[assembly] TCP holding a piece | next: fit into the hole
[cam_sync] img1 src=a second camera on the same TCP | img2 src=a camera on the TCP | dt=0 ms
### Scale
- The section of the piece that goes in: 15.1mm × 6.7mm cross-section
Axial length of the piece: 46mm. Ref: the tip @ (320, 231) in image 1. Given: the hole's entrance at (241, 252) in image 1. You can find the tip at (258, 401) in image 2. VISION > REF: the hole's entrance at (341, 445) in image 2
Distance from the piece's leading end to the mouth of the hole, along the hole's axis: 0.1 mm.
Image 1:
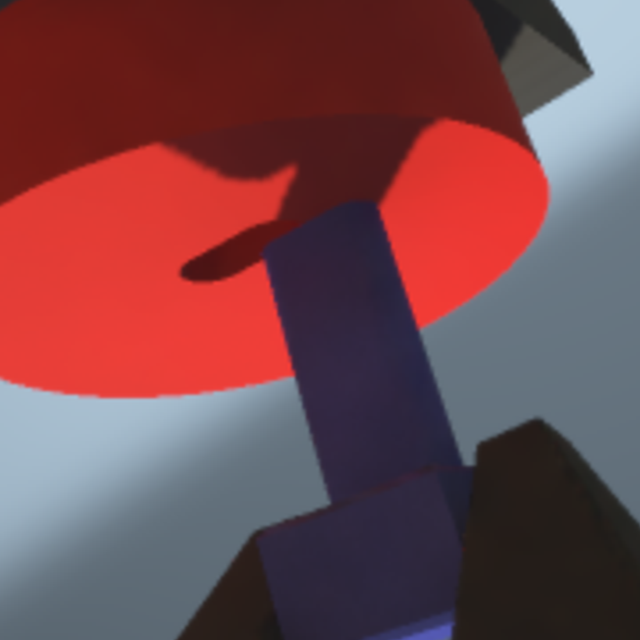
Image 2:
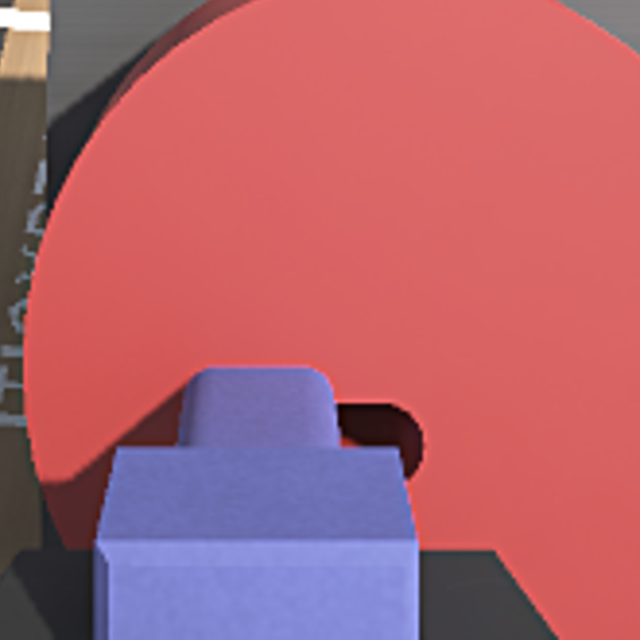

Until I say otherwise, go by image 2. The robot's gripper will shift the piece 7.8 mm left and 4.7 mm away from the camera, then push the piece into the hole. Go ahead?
Not yet. That move goes the wrong way. Move the piece 7.8 mm right and 4.7 mm away from the camera. Then guide it straight in.
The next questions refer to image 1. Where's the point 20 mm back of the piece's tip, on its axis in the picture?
(368, 395)
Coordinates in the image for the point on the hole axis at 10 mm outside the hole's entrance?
(261, 333)
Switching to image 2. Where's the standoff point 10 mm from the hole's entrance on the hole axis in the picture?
(347, 497)
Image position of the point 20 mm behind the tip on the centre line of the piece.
(258, 507)
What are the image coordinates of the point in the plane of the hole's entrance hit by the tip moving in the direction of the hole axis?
(258, 401)
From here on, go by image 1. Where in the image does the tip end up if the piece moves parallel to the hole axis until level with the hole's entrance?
(319, 230)
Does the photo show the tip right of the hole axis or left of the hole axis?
right
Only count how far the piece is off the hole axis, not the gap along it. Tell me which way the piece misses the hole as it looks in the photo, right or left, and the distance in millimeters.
Right, 9.1 millimeters
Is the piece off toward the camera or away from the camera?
toward the camera
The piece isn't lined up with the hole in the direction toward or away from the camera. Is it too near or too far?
Too near
